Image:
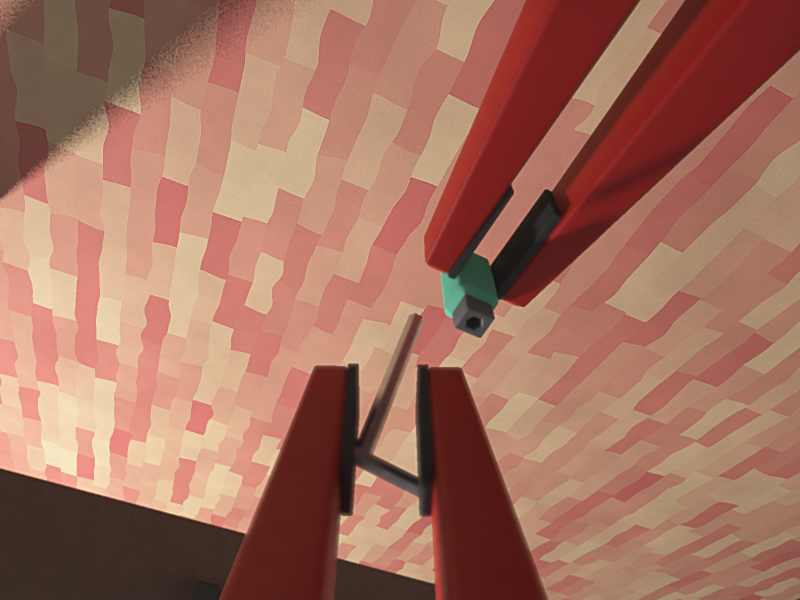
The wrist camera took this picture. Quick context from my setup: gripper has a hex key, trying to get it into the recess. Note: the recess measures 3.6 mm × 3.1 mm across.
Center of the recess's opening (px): [474, 323]
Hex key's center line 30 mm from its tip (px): [368, 438]
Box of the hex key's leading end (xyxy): [409, 312, 423, 323]
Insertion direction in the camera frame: [0.00, -0.55, 0.83]
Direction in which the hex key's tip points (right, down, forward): [0.29, -0.65, 0.70]
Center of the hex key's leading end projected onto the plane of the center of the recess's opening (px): [416, 311]
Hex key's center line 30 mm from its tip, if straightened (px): [421, 425]
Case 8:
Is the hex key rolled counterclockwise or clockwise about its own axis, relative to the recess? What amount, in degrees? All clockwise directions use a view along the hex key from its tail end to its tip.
Counterclockwise, 2.4 degrees
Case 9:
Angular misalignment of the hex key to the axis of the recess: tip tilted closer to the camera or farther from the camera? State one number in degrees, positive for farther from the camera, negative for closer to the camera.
-7.2
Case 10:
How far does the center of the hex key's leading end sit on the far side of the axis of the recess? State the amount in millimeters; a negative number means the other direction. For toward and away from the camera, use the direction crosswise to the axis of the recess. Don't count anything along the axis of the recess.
-4.5
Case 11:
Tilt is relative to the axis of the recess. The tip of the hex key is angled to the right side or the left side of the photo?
It is angled to the right side.
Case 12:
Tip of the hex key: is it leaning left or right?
Right.
